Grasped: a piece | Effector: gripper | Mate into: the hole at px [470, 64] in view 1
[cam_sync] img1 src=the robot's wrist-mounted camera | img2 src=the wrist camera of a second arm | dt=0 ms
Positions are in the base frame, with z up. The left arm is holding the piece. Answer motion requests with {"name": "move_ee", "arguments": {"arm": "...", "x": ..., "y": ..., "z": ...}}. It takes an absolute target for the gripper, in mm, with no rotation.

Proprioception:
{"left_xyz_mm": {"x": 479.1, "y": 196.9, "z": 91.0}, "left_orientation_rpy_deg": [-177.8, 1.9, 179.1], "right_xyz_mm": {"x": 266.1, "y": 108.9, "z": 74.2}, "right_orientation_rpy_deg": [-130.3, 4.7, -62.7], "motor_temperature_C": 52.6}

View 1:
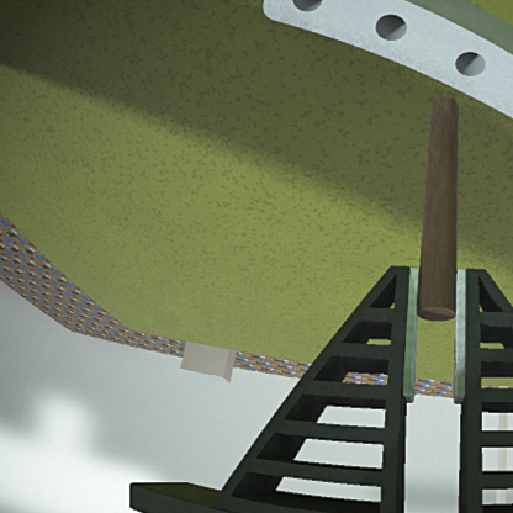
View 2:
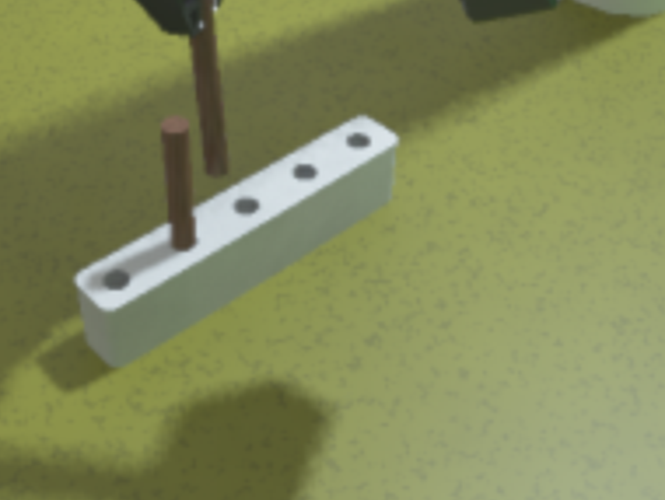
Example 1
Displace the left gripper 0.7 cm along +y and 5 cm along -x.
{"name": "move_ee", "arguments": {"arm": "left", "x": 429.1, "y": 203.9, "z": 91.0}}
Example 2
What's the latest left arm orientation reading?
[-177.8, 1.9, 179.1]
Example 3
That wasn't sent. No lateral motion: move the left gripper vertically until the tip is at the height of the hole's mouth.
{"name": "move_ee", "arguments": {"arm": "left", "x": 479.1, "y": 196.9, "z": 84.7}}
